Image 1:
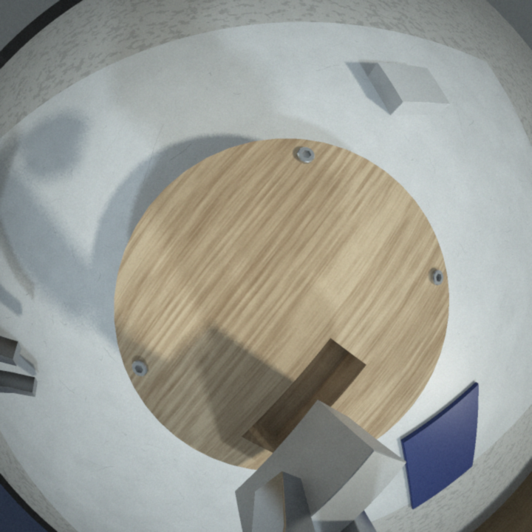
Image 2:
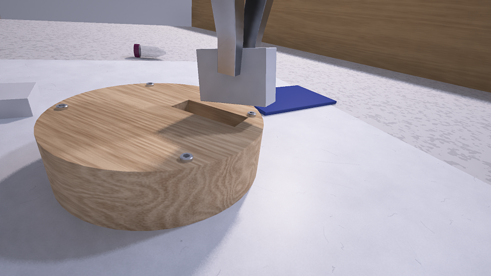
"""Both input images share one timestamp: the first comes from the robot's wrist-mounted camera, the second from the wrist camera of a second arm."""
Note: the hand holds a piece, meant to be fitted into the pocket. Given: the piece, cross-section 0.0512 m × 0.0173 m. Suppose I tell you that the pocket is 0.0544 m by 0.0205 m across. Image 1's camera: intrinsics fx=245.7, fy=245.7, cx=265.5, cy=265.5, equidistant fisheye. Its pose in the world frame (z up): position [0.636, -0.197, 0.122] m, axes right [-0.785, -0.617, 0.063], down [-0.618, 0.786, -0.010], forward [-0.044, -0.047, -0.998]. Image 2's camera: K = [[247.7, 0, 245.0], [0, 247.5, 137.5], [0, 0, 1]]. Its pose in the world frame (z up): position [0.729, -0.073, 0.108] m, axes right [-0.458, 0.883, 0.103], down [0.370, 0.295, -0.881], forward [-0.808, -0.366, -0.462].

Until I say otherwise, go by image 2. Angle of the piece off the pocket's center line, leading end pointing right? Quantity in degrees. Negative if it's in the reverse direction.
7
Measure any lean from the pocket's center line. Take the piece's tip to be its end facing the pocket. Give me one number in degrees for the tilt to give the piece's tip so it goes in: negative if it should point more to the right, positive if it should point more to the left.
+7°
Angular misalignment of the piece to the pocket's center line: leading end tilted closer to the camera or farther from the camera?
closer
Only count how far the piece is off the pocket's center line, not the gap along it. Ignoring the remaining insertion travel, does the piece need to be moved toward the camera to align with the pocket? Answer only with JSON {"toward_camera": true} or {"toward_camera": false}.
{"toward_camera": false}
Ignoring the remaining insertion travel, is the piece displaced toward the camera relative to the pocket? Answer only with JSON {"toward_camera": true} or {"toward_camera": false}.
{"toward_camera": true}
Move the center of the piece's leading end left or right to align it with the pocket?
left
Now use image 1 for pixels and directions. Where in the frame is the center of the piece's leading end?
[291, 458]
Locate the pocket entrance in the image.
[304, 404]
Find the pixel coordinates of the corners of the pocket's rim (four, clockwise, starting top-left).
[330, 337], [366, 364], [280, 456], [241, 436]
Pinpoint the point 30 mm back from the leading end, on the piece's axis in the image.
[322, 510]
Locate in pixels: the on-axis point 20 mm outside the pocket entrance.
[316, 434]
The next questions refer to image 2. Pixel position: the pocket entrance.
[209, 111]
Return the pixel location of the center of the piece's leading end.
[237, 101]
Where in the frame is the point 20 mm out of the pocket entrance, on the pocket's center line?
[210, 85]
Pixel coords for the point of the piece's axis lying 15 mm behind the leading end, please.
[236, 79]
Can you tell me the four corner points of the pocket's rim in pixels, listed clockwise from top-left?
[170, 106], [188, 99], [248, 117], [234, 126]
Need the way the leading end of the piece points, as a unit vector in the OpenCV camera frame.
[0.02, 0.94, 0.35]
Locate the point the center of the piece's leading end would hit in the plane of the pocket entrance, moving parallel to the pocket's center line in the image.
[235, 115]
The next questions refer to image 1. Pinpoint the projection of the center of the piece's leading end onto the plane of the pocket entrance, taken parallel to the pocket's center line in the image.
[287, 441]
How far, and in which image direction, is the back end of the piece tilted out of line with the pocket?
10° to the right
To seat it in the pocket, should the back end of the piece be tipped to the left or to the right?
left
